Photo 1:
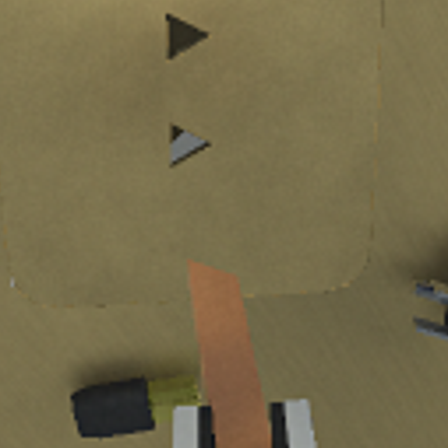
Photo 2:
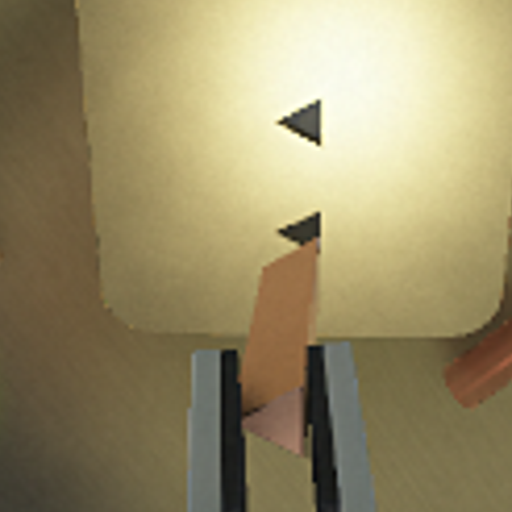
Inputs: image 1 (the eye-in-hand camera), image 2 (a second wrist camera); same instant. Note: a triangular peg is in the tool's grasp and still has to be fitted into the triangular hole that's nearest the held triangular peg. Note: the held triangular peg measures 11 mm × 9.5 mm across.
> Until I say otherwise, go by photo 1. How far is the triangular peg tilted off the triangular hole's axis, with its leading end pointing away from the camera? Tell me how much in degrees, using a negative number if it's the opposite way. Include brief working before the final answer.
If it were straight, the triangular peg would be seen about 30° from end-on
It's seen about 41° from end-on
Its back end leans 41 - 30 = 11° away from the camera, so its leading end points toward the camera
Final answer: -11
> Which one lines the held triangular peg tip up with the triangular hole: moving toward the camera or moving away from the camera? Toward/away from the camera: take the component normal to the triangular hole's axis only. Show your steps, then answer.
Photo 1: leading end at (205, 278), triangular hole at (184, 145)
Photo 2: leading end at (299, 266), triangular hole at (306, 122)
Let g be the gap along the axis, d the offset away from photo 1's camera, and s the offset to the right in photo 1
s ≈ -0.3 mm
In photo 1 it looks 26.3 mm out along the axis: 0.37 g + 0.93 d = 26.3
In photo 2 it looks 24.7 mm out along the axis: 0.44 g - 0.89 d + 0.13 s = 24.7
Solving: g = 62.8 mm, d = 3.3 mm
Final answer: Toward
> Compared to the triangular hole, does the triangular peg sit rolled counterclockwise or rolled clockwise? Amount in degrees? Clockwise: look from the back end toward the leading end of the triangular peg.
2° counterclockwise
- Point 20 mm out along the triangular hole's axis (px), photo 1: (189, 176)
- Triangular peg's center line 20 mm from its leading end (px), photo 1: (217, 349)
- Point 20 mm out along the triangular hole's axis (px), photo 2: (304, 165)
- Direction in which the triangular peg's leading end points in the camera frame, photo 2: [0.07, -0.26, 0.96]
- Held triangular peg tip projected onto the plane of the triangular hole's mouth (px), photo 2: (305, 109)
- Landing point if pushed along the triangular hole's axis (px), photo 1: (185, 157)
